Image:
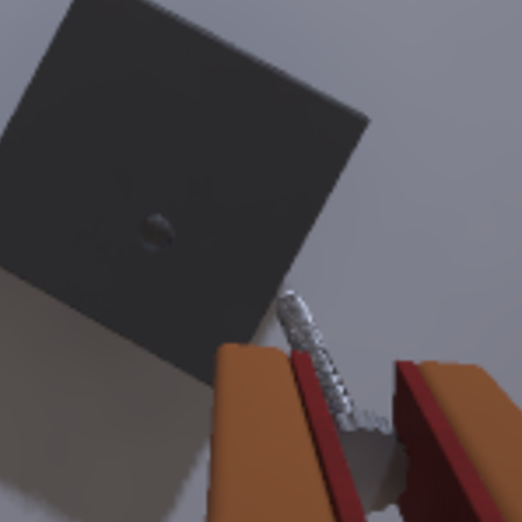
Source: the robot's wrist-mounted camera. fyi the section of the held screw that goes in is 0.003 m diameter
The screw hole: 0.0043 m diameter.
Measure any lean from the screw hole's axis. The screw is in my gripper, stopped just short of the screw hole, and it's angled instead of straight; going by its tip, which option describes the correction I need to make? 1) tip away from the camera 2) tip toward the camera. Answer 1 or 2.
1

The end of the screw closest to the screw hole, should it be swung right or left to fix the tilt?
It should be swung right.

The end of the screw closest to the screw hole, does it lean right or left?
It leans left.

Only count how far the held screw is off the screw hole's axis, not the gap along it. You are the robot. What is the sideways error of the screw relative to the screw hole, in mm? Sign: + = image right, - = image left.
+12.7 mm

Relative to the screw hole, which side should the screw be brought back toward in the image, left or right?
Left
